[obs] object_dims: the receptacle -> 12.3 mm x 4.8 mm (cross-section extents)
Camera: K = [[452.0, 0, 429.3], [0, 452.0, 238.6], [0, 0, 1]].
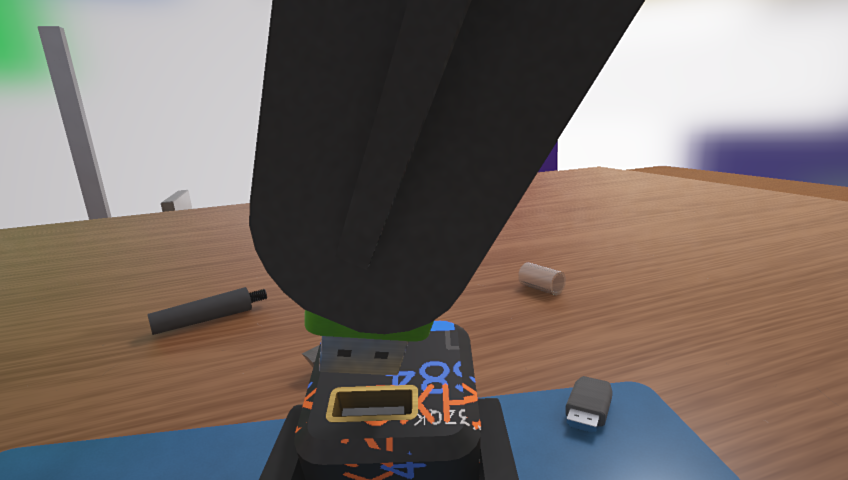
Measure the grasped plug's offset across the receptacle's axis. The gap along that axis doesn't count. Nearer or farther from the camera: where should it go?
nearer
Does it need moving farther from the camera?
No.
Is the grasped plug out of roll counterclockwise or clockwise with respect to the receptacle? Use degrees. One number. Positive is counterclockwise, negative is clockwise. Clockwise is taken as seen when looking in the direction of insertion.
4
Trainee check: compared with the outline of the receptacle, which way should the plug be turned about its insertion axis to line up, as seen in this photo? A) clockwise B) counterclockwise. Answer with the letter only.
A
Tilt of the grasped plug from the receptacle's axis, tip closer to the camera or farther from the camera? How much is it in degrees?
farther, 15°
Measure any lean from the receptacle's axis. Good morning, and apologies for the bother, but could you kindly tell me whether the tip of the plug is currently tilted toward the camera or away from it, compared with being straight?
Away
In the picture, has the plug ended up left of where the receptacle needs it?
Yes
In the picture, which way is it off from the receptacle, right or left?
left
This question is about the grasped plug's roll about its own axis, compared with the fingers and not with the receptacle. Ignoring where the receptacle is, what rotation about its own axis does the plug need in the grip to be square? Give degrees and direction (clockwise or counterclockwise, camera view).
17° clockwise
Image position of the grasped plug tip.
[359, 361]
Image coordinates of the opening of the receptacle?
[373, 403]
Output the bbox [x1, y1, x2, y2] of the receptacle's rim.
[331, 389, 412, 417]
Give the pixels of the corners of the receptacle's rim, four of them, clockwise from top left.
[336, 391], [412, 389], [412, 414], [331, 417]
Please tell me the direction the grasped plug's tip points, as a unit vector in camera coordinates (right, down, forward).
[-0.21, 0.71, 0.67]
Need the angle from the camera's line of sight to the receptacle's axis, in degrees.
40°
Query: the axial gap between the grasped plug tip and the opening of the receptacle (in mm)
6 mm
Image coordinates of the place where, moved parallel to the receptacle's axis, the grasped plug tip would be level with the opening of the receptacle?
[364, 388]
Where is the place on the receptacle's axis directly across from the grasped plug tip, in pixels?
[368, 375]
